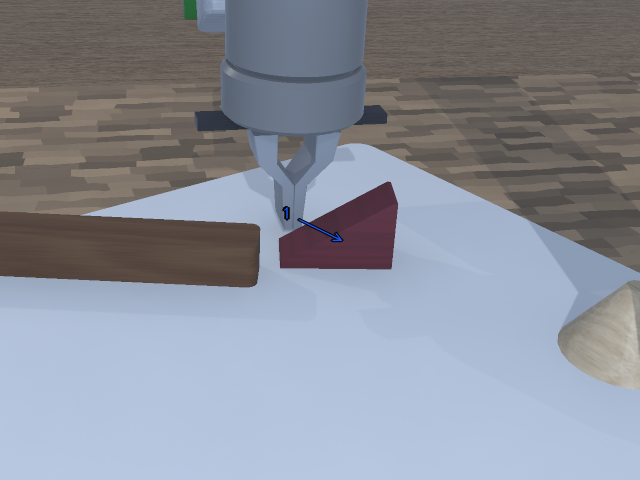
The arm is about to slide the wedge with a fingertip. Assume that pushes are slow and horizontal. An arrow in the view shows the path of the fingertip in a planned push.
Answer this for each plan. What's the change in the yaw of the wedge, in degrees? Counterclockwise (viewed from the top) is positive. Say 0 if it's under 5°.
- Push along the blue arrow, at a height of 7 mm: 17
